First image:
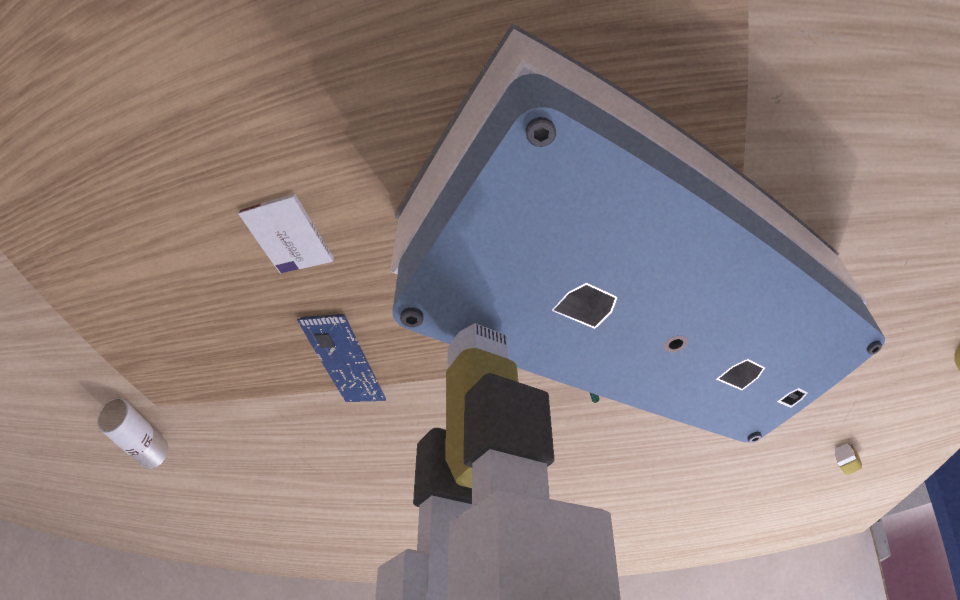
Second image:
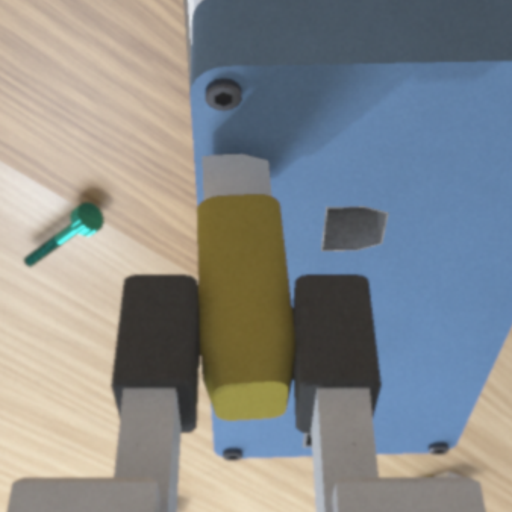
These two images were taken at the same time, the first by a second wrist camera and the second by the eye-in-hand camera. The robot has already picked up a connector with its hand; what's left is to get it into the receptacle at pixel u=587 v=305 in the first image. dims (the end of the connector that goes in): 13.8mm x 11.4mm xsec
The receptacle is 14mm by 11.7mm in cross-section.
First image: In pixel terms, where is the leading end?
(480,341)
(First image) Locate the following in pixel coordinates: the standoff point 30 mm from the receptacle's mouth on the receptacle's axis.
(607,399)
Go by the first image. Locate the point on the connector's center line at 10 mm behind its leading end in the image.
(481,370)
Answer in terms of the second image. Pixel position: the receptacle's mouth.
(354,229)
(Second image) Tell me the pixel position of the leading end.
(235,178)
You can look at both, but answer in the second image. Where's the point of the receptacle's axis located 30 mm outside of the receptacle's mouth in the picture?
(375,370)
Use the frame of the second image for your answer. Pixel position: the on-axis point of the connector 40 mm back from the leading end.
(250,391)
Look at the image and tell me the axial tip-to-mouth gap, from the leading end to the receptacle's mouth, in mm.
2.4 mm
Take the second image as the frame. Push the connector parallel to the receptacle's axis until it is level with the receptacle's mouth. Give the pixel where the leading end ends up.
(235,168)
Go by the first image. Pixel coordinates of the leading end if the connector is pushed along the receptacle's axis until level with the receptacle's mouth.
(479,335)
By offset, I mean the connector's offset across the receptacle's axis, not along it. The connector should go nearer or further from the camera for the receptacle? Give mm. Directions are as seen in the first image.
Nearer, 6.6 mm.
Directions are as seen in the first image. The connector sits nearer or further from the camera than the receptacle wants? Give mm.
Further, 6.6 mm.
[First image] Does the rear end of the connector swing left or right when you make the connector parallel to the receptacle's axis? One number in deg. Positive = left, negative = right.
1
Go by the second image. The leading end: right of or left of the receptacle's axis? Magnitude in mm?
left, 21.3 mm
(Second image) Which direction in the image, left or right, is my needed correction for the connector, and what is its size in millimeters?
Right, 21.3 mm
